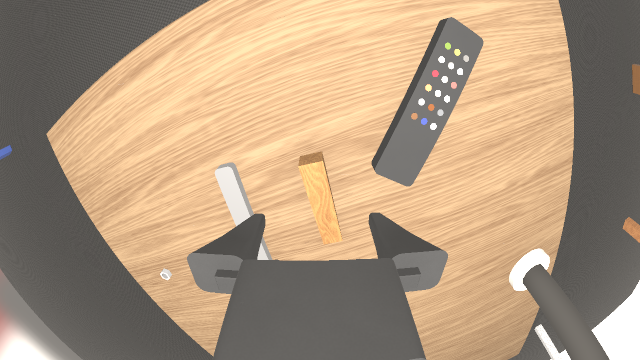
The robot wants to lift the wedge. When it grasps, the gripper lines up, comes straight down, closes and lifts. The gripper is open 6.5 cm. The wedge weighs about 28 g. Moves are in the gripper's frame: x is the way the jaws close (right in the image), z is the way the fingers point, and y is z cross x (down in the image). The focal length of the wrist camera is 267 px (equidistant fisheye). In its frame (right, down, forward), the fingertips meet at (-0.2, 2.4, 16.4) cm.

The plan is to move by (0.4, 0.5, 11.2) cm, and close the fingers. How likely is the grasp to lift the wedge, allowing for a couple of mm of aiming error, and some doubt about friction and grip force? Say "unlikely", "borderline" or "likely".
likely

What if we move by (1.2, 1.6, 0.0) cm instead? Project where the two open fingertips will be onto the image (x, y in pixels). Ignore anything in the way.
(285, 239) and (384, 237)

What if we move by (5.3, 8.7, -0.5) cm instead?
(344, 310) and (420, 304)

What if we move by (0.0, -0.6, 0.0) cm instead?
(264, 211) and (369, 210)

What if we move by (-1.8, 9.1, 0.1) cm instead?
(257, 307) and (335, 308)

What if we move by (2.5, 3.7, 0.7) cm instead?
(307, 256) and (396, 253)

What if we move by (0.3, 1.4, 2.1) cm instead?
(275, 219) and (366, 218)

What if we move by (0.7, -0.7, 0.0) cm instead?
(274, 209) and (380, 207)

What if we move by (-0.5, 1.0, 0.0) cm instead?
(258, 231) and (359, 231)
